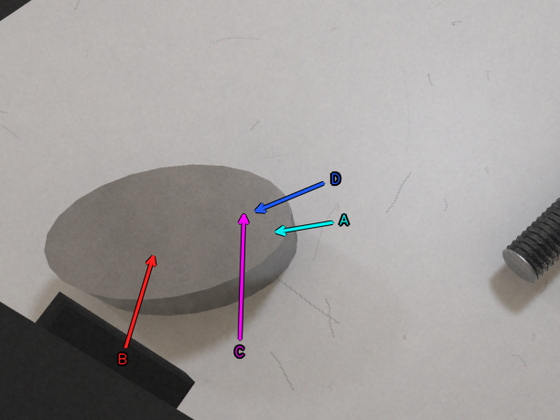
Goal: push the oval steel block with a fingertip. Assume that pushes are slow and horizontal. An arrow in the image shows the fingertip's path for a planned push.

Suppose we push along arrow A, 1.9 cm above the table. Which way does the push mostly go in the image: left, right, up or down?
left

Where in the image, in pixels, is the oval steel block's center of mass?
[180, 243]

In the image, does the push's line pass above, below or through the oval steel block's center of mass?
Through it

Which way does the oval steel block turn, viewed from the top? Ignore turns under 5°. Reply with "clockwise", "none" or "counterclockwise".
none
